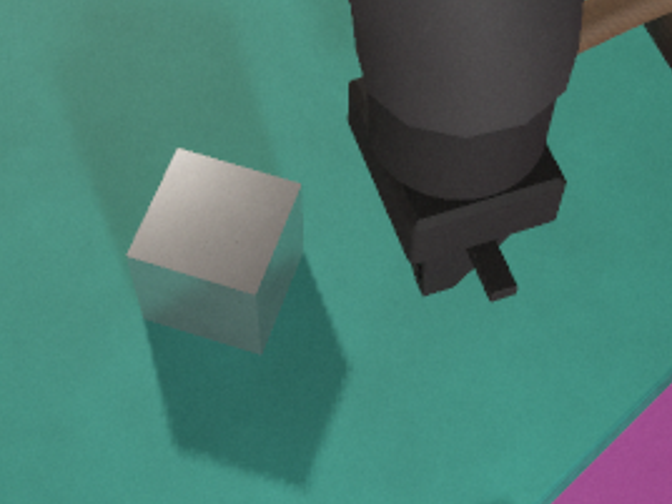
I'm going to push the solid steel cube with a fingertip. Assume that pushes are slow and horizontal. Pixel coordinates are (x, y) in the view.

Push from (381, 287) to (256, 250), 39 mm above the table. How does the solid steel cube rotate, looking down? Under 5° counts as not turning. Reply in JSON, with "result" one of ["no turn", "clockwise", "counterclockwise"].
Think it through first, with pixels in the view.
In the view, it goes mostly left.
The center of mass is at (220, 253). Projected to the push's height, it's at (218, 240).
The push's line passes through the center of mass.
Pushing left, through the center of mass, slides it with almost no turn.
Answer: {"result": "no turn"}
